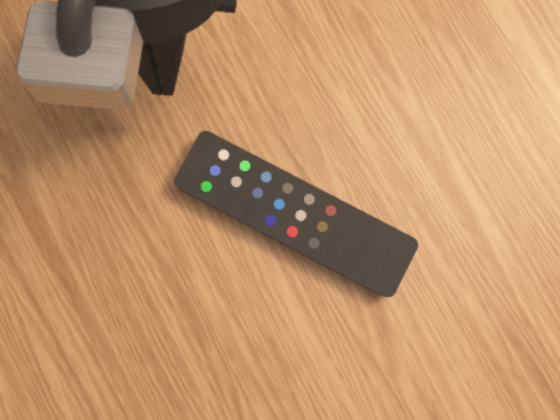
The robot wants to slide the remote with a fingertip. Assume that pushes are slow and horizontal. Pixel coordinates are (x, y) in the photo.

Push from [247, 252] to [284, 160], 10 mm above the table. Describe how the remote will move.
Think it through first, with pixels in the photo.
In the photo, it goes mostly up.
The center of mass is at [295, 213].
The push's line passes left of the center of mass.
Pushing up, left of the center of mass, turns it clockwise.
Answer: It slides, and turns clockwise by about 40° (seen from above).
